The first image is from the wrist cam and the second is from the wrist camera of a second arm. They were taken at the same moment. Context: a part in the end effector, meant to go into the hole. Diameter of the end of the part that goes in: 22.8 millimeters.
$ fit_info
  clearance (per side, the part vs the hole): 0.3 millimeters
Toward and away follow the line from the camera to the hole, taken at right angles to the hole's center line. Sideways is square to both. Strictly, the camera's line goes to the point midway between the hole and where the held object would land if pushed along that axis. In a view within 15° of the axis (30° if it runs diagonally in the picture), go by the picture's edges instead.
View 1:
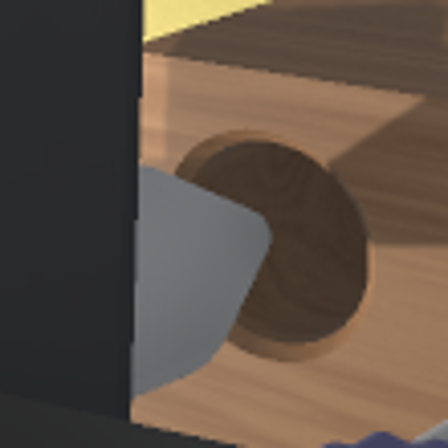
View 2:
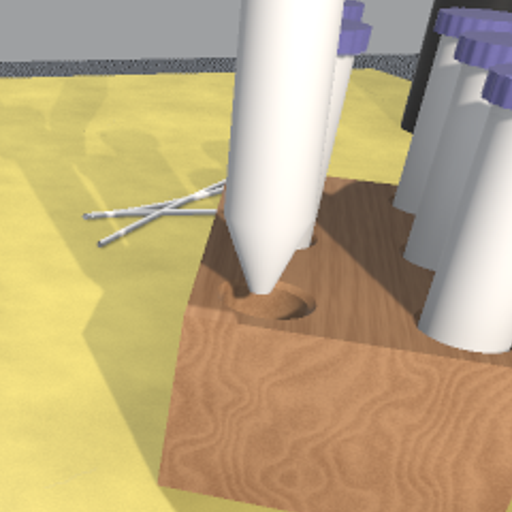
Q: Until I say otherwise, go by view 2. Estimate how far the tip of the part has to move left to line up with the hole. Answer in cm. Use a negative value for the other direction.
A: -0.19

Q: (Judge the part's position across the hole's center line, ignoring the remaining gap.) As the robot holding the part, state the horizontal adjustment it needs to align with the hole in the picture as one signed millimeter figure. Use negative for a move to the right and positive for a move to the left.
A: -1.9 mm

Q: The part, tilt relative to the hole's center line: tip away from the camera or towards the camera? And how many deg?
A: 3 degrees towards
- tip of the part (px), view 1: (246, 234)
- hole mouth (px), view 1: (262, 246)
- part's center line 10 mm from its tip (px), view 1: (195, 252)
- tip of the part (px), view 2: (260, 290)
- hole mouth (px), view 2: (266, 297)
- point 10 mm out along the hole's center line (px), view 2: (273, 262)
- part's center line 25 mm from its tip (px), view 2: (270, 196)
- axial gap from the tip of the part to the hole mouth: 0.20 cm
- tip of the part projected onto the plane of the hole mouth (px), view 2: (258, 297)
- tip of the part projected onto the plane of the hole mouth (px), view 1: (257, 229)

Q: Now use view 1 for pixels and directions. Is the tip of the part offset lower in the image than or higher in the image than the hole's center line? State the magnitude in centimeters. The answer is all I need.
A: 0.19 cm higher

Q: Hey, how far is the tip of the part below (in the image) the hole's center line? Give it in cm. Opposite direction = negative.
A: -0.19
